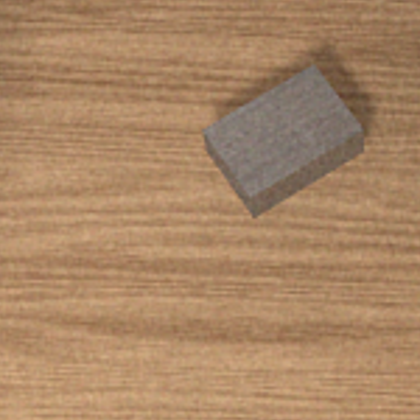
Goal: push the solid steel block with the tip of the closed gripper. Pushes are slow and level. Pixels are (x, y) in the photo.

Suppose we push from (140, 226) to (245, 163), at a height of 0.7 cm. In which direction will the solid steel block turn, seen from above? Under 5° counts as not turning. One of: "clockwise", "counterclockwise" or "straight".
straight

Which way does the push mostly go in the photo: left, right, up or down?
right
